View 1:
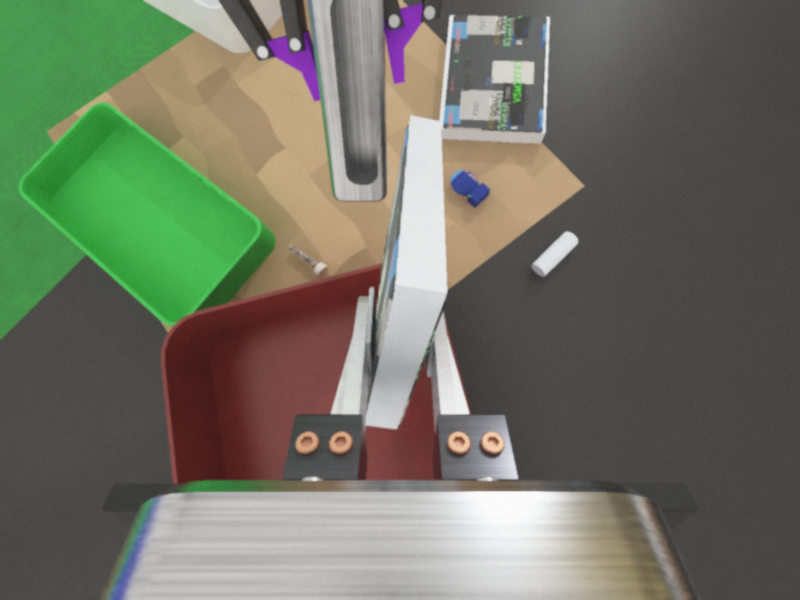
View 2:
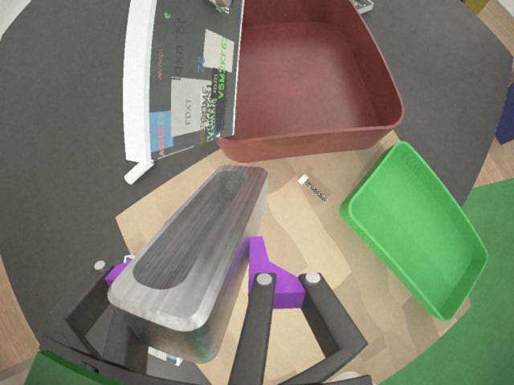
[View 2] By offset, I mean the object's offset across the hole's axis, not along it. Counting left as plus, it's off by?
3 mm
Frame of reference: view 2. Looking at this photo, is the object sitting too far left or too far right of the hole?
It's sitting too far left.
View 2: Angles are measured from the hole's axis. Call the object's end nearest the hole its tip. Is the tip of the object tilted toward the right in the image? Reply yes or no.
no
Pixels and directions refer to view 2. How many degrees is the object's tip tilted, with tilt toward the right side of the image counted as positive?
-4.1°
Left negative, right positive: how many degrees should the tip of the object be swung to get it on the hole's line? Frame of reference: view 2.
4.1°
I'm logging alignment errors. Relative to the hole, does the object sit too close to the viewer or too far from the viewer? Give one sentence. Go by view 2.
It sits too far from the viewer.
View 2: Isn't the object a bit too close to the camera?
No
